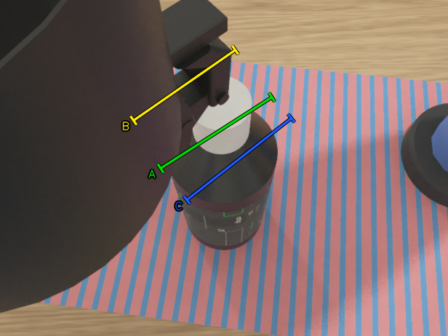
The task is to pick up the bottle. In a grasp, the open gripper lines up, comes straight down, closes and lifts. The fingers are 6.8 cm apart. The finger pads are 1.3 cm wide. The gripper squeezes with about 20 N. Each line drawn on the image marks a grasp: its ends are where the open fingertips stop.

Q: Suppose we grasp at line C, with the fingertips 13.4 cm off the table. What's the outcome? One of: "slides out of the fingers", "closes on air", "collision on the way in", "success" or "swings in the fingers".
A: slides out of the fingers
